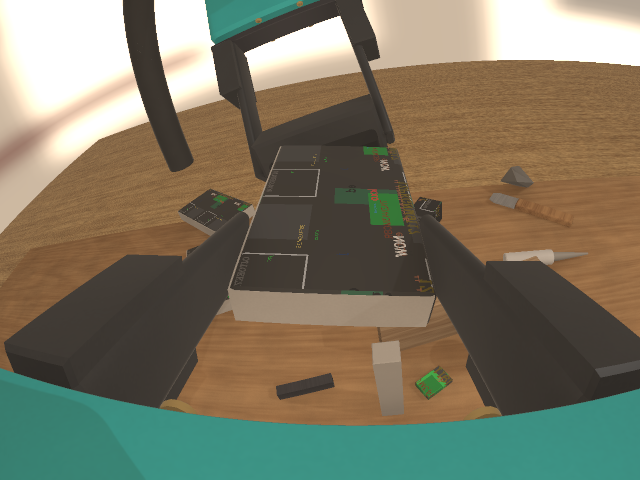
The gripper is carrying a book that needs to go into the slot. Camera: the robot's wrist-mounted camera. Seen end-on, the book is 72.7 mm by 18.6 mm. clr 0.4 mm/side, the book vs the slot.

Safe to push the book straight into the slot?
Not yet. Tilt the book's tail end 5° toward the camera, pivoting on its tip. Twist it 20° counterclockwise, as seen from its tail end. Move the book 8.8 mm left and 3.2 mm away from the camera. Then push it straight in.

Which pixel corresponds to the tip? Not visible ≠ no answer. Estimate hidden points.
[338, 158]

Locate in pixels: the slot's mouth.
[324, 159]

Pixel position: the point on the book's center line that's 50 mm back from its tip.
[337, 200]

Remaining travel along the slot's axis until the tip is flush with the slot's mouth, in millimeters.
6.4 mm

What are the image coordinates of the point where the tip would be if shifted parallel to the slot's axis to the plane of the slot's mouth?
[338, 155]
